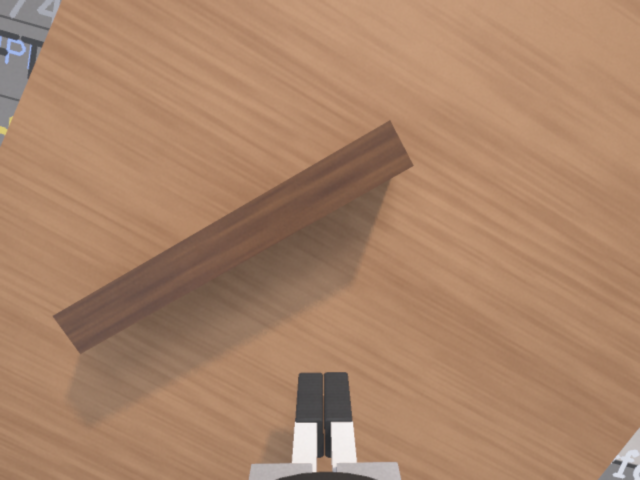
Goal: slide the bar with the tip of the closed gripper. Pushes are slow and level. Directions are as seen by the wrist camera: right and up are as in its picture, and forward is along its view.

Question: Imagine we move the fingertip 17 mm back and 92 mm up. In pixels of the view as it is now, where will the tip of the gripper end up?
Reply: (325, 138)

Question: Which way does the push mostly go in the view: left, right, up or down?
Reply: up

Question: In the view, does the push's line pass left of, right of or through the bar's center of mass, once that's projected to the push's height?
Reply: Right of it

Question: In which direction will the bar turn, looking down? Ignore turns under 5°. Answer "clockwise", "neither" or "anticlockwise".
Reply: anticlockwise
